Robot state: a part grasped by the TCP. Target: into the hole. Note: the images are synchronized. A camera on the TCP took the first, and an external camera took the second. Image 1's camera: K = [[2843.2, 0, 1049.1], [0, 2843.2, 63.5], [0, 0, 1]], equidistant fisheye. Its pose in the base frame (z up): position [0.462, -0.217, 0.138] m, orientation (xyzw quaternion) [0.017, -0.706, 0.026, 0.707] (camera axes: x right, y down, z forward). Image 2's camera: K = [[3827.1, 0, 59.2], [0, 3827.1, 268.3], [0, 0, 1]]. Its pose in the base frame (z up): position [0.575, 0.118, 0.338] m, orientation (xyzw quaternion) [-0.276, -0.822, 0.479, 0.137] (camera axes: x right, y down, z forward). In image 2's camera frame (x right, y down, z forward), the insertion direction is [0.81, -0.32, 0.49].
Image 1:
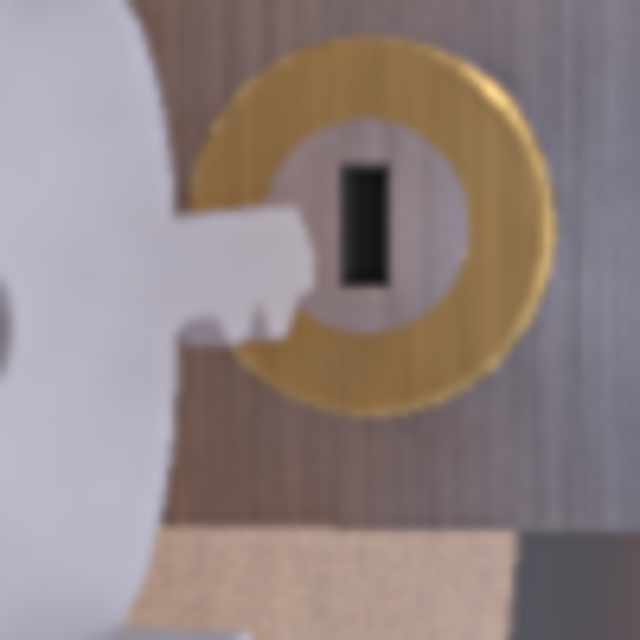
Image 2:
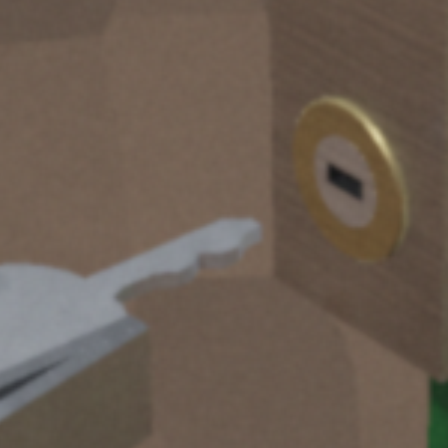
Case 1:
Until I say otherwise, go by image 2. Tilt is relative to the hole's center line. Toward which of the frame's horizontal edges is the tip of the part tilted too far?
Toward the top edge
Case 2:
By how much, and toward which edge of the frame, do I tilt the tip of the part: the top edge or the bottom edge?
2° toward the bottom edge
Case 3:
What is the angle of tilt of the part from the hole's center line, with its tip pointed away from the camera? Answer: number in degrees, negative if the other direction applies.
+2
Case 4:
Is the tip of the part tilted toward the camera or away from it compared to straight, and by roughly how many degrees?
Away from the camera, 2°
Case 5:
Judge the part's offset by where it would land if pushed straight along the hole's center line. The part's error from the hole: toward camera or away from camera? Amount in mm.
Toward camera, 1.9 mm.
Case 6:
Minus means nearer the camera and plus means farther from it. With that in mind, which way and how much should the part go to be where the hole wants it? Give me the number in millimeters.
+1.9 mm
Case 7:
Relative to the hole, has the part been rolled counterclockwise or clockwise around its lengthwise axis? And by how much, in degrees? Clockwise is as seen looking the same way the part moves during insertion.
1 degree clockwise
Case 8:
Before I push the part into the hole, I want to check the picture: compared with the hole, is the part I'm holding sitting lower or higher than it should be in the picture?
lower
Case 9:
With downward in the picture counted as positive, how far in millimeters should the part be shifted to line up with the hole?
-1.4 mm
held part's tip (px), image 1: (291, 268)
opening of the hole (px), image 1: (365, 225)
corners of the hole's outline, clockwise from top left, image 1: (339, 163), (390, 163), (391, 287), (340, 287)
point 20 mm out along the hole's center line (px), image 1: (274, 223)
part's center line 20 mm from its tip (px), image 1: (177, 288)
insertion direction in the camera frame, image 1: [0.00, 0.06, 1.00]
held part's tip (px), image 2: (255, 229)
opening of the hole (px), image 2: (345, 181)
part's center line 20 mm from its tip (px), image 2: (133, 283)
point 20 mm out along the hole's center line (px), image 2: (223, 230)
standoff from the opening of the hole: 0.0166 m
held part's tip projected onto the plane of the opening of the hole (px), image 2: (356, 188)
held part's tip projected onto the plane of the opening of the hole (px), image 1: (365, 265)
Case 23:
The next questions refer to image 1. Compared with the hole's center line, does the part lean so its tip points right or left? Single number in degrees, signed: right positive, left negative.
0
